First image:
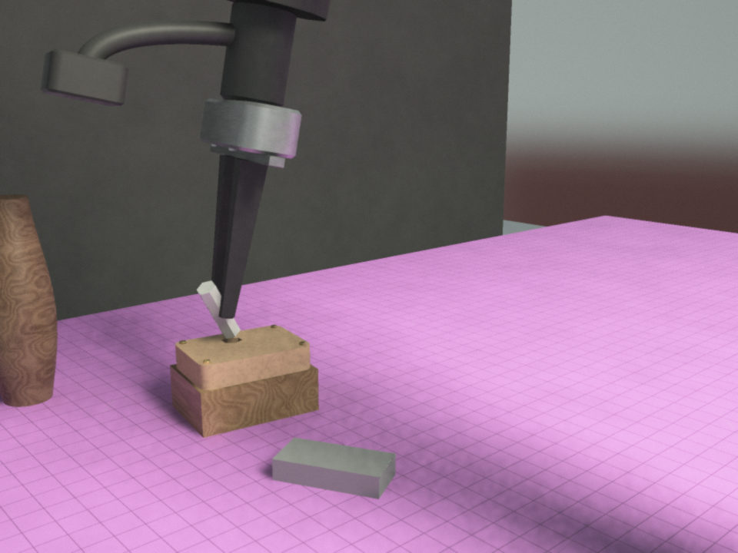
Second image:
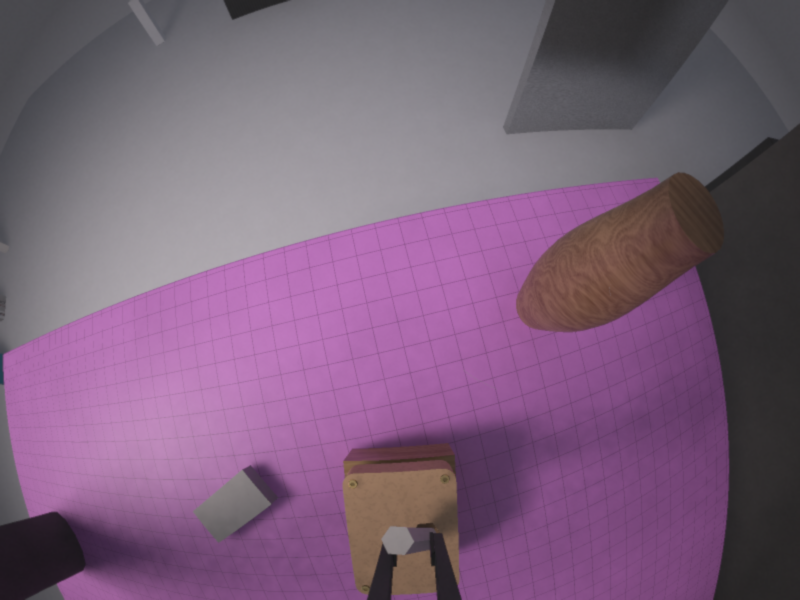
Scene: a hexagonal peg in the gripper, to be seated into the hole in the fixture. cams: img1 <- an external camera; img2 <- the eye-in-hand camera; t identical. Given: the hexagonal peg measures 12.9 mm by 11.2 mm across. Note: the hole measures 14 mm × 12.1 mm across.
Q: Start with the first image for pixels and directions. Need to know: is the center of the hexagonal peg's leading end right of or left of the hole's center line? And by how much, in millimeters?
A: Right, 0.1 mm
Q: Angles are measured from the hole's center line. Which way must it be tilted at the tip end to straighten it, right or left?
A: left
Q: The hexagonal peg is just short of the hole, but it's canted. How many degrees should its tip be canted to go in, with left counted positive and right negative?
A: +20°
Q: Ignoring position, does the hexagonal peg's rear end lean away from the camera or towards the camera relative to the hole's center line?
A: Towards
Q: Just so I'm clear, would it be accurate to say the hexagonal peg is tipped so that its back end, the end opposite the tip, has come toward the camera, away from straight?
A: Yes
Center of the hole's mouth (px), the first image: (231, 339)
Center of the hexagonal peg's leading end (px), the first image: (231, 331)
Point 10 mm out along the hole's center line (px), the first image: (231, 325)
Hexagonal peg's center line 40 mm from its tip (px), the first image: (208, 291)
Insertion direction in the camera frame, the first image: [0.00, 0.97, 0.24]
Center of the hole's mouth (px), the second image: (425, 533)
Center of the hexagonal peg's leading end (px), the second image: (426, 538)
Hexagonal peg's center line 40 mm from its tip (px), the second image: (400, 540)
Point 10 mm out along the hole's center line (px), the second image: (426, 542)
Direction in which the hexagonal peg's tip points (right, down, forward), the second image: [0.32, 0.62, 0.72]
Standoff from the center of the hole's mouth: 5.7 mm
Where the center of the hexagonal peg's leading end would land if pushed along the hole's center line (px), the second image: (426, 533)
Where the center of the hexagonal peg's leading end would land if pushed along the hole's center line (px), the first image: (231, 339)
